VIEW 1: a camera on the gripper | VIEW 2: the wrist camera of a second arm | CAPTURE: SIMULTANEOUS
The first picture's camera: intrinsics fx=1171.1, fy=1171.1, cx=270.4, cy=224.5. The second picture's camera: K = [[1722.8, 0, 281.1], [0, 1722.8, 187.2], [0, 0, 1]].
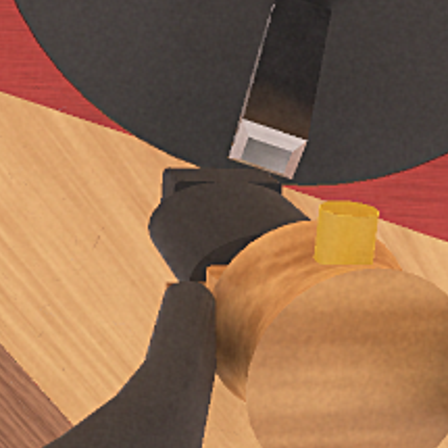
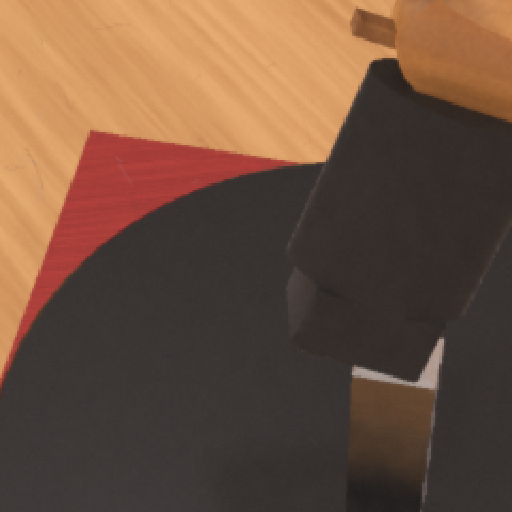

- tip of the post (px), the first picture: (266, 155)
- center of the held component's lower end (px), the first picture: (212, 210)
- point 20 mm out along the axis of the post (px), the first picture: (249, 225)
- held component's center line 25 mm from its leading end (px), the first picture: (254, 257)
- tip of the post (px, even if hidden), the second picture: (399, 349)
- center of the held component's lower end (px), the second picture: (350, 334)
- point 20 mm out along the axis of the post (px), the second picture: (406, 263)
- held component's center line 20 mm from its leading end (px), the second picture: (410, 209)
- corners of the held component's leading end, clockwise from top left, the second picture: (284, 285), (406, 321), (418, 385), (290, 348)
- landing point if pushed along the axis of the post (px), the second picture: (348, 380)
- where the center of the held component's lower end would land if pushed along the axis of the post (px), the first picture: (222, 173)

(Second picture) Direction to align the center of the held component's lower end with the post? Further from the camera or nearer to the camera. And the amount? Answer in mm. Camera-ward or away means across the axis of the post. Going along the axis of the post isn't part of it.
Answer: 6 mm further

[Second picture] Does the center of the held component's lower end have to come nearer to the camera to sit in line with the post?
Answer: no

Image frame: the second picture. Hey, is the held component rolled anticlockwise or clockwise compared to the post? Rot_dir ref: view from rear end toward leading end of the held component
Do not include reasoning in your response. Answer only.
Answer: anticlockwise

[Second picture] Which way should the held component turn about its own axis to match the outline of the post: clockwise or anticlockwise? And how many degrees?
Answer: 10° clockwise

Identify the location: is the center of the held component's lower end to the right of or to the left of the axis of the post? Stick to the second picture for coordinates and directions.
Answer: left

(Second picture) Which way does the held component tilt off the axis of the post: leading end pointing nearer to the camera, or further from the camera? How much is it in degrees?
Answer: 24° nearer

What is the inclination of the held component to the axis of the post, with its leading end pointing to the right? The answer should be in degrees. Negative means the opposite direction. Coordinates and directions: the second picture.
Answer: -19

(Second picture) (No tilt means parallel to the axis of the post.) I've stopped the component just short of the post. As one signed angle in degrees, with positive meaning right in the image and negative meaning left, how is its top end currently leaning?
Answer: 19°

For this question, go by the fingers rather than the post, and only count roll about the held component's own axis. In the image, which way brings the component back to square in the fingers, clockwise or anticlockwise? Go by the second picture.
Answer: anticlockwise

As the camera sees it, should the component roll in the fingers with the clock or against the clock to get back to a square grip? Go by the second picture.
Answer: against the clock

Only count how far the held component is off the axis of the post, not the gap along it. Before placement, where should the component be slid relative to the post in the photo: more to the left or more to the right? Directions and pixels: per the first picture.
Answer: It should be slid more to the right.
